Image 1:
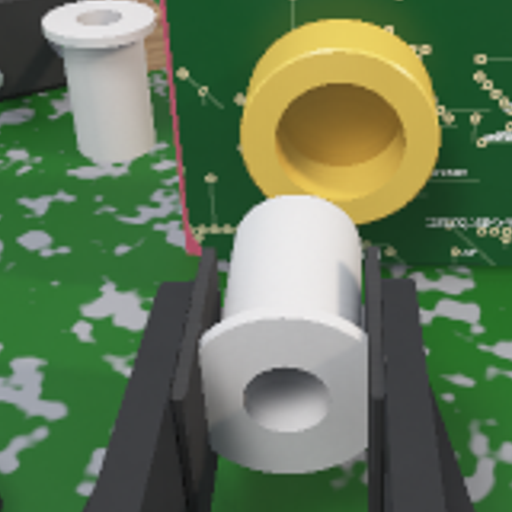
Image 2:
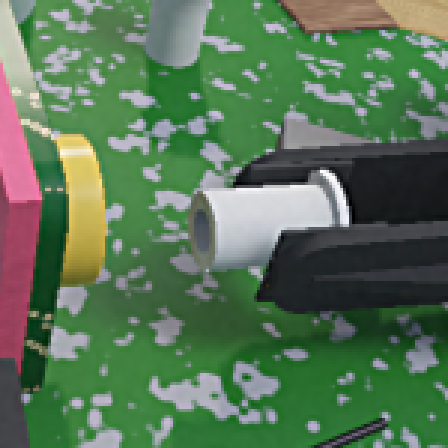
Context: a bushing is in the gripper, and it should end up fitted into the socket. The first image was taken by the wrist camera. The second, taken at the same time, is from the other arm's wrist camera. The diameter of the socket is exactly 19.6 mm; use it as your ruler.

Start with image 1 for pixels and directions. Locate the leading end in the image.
[297, 248]
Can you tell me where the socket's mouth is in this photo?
[340, 143]
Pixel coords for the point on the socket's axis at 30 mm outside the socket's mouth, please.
[338, 257]
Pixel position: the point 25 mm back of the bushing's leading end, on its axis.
[288, 378]
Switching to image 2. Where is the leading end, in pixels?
[202, 231]
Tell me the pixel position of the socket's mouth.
[85, 210]
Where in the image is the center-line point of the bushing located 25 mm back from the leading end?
[310, 223]
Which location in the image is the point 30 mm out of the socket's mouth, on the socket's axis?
[225, 200]
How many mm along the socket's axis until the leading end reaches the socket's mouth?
23.8 mm
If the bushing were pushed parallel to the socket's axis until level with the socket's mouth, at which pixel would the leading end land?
[89, 239]
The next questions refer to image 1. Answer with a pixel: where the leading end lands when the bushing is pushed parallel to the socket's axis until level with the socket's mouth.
[304, 160]
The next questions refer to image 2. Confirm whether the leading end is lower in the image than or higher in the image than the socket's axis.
Lower
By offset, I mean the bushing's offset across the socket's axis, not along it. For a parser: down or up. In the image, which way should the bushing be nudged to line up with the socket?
up
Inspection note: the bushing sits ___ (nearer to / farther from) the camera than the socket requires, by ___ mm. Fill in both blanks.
Nearer to, 1.6 mm
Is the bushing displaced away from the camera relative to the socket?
No
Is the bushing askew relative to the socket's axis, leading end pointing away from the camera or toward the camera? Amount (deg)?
Toward, 0.2°
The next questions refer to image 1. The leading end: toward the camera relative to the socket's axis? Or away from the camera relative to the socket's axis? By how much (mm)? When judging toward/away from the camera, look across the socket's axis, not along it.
Away, 3.2 mm
